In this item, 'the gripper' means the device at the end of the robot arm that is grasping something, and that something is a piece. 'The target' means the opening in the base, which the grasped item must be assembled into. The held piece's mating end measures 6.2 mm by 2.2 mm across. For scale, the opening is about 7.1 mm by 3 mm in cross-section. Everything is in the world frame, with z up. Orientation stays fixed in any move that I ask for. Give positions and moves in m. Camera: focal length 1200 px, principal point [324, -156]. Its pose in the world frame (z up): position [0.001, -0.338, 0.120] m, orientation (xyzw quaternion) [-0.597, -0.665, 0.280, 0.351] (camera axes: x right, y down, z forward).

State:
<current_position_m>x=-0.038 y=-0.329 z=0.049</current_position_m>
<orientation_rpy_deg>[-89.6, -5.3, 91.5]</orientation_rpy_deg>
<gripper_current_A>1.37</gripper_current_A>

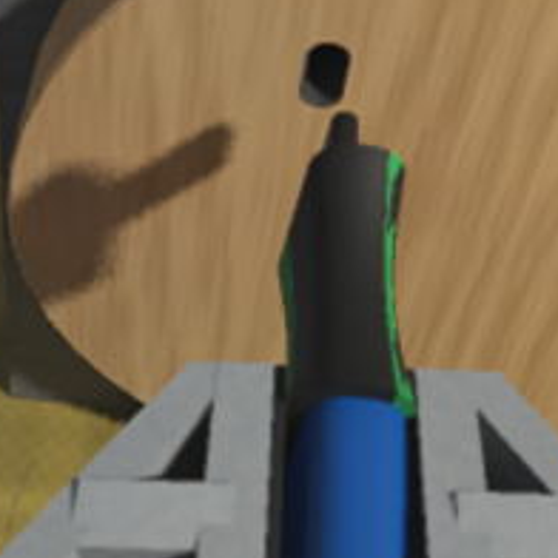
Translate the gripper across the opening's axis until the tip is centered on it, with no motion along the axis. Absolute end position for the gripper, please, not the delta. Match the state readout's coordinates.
x=-0.038 y=-0.330 z=0.049
